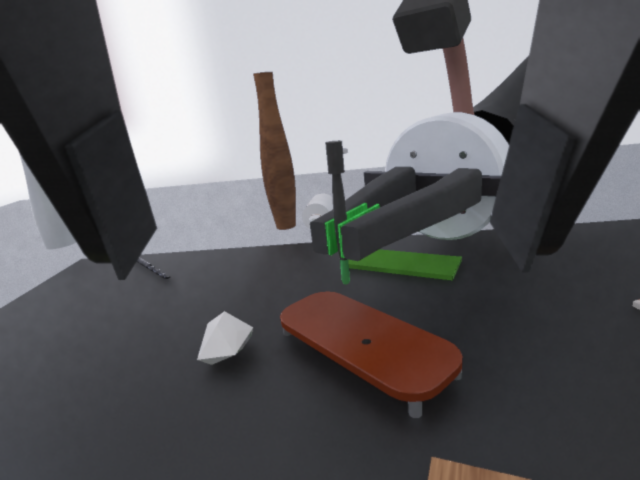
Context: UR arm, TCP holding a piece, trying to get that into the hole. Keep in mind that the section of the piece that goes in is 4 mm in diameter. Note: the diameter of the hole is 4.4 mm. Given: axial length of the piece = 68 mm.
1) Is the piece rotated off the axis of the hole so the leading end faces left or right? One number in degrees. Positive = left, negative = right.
+0.7
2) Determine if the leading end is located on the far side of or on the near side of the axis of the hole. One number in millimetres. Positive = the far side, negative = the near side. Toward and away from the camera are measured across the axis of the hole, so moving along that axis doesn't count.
+25.3
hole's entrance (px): (366, 341)
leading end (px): (346, 283)
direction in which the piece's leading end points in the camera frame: [0.09, 0.94, 0.32]
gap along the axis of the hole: 17.0 mm
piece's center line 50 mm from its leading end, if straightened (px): (335, 183)
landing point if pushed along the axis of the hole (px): (349, 313)
